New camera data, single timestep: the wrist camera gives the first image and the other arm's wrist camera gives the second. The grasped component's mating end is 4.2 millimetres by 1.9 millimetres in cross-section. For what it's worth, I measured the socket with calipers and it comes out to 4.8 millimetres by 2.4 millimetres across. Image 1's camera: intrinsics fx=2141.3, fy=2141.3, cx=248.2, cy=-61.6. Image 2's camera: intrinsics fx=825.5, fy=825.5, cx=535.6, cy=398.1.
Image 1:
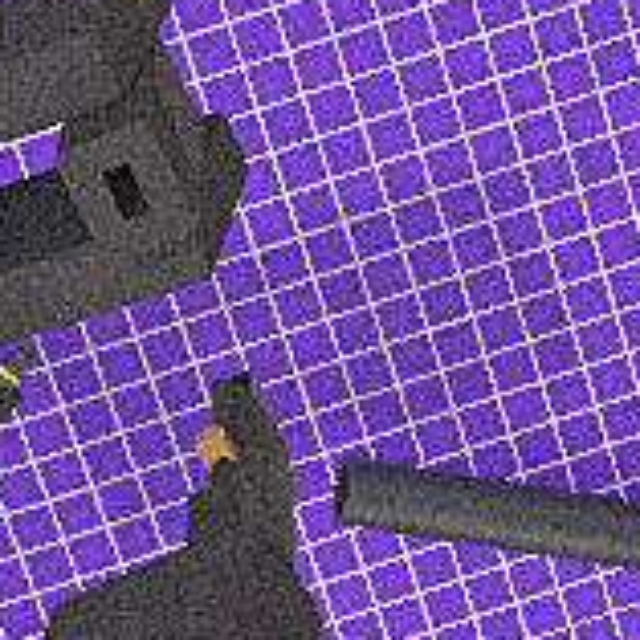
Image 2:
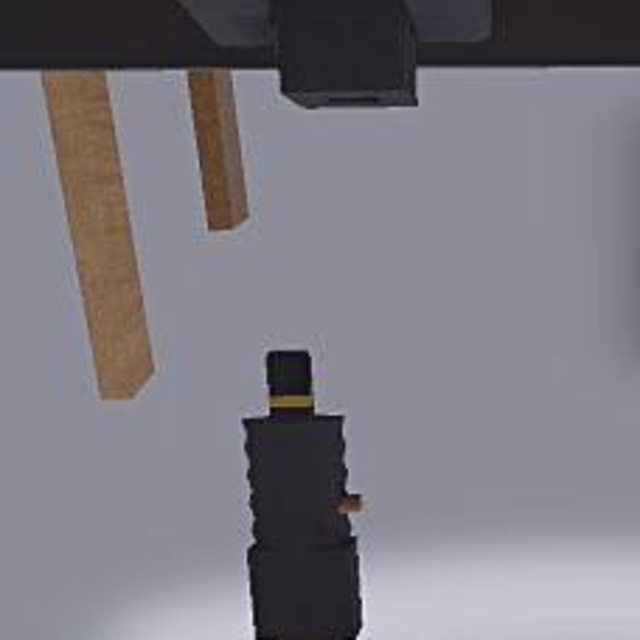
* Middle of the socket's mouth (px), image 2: (352, 100)
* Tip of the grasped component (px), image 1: (252, 391)
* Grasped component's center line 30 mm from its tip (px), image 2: (308, 619)

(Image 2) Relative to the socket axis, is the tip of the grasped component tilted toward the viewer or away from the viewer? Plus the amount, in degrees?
0°
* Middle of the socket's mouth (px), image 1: (126, 192)
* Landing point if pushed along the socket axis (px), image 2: (269, 114)
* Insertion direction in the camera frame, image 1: [0.00, -0.28, 0.96]
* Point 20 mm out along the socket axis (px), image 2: (366, 320)

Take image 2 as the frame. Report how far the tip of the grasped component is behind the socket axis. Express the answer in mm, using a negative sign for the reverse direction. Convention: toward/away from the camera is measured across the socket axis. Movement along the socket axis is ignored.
9.2

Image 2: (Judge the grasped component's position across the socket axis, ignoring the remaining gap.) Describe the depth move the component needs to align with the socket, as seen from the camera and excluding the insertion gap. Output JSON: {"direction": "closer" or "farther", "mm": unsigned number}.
{"direction": "closer", "mm": 9.2}
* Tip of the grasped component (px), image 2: (287, 350)
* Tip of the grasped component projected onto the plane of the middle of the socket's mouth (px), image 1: (251, 256)
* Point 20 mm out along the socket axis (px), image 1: (111, 298)
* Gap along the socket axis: 23.4 mm
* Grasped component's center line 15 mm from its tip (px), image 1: (252, 500)
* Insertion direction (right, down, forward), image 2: [-0.02, -0.98, -0.18]
